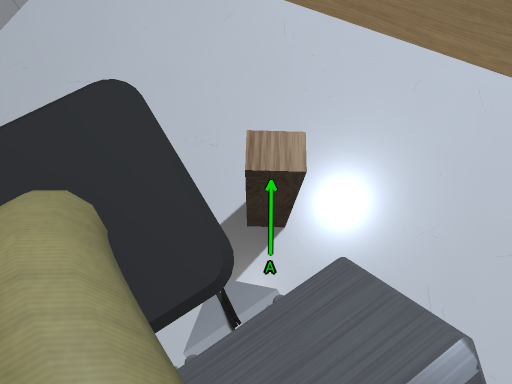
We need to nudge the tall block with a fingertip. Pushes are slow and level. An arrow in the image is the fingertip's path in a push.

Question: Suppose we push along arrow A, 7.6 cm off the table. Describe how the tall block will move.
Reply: It starts to tip over.

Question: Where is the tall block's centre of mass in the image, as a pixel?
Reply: (269, 189)
